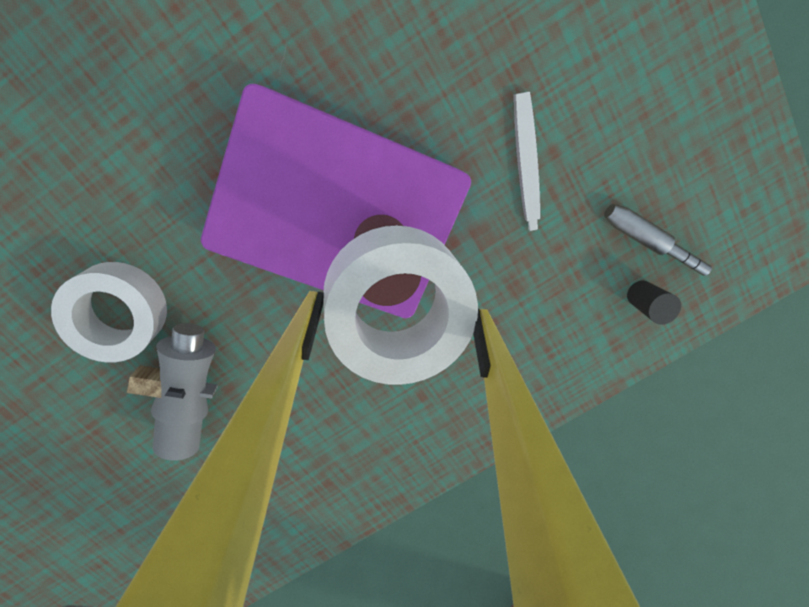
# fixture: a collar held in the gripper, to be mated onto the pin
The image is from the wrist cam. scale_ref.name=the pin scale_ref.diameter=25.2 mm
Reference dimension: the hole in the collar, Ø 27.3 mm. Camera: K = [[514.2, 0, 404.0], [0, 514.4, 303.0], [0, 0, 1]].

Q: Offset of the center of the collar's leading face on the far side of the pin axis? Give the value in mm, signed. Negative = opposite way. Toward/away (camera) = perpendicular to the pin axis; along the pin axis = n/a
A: -1.5
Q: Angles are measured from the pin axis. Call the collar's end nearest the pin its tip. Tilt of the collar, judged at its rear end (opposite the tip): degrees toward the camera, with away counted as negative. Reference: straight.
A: -3°
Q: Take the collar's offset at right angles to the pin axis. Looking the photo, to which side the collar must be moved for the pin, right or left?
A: Left
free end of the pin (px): (387, 274)
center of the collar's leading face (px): (393, 293)
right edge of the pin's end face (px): (420, 267)
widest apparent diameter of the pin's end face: 68 px
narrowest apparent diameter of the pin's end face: 65 px
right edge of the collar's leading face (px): (460, 278)
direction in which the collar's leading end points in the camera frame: [-0.15, -0.39, 0.91]
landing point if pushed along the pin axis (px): (388, 270)
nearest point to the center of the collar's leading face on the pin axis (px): (392, 298)
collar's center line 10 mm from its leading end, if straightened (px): (396, 304)
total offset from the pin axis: 1.7 mm
